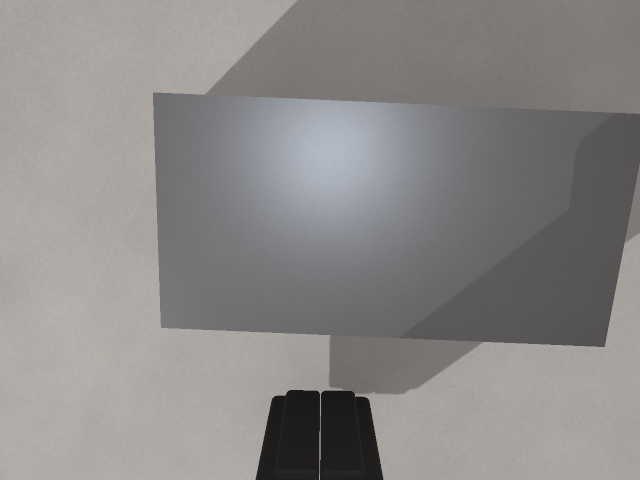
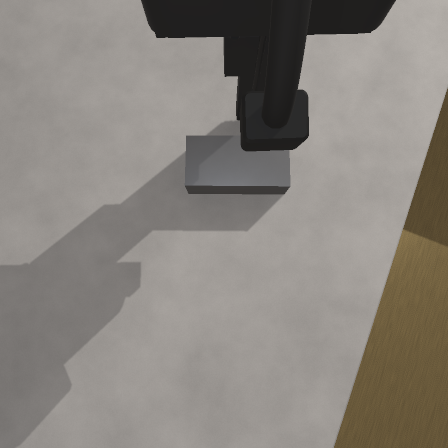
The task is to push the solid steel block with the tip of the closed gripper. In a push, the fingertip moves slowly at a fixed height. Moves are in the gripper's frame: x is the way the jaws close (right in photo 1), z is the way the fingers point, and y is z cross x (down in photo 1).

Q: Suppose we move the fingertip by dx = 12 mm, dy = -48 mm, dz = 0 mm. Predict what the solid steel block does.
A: It slides along with almost no turn.

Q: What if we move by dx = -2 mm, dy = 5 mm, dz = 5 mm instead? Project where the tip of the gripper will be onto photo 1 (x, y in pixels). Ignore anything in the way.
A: (312, 430)
